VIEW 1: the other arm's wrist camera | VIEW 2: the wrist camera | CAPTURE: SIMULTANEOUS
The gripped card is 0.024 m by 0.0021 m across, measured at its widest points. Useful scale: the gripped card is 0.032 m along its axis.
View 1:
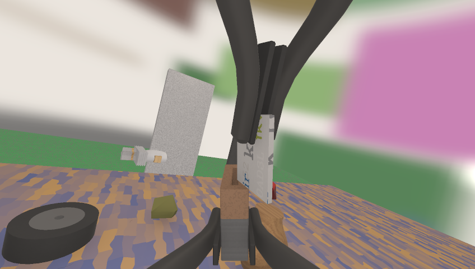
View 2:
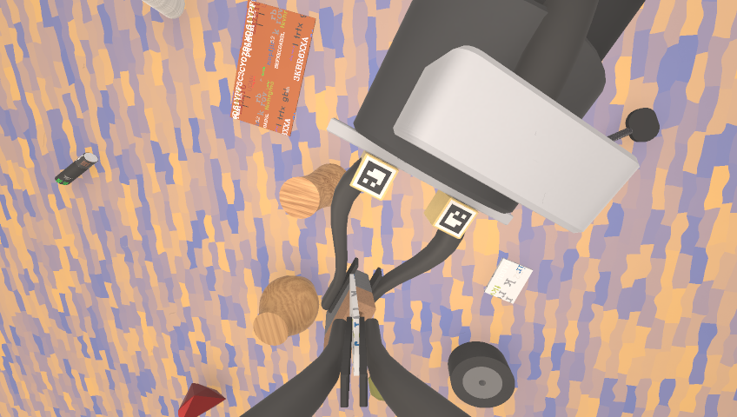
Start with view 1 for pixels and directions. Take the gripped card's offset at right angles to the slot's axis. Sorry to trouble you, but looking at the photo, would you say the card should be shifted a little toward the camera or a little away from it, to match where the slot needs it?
away
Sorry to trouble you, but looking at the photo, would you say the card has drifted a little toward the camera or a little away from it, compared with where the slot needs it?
toward
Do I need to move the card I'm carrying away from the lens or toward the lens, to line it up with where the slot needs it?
I need to move it away from the lens.
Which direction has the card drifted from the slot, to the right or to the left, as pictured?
It has drifted to the right.
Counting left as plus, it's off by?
-8.1 mm
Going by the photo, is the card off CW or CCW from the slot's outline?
It's off 27° CCW.
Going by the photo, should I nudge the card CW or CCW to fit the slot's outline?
Nudge it 27° CW.
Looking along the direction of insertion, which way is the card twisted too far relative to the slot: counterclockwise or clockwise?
counterclockwise
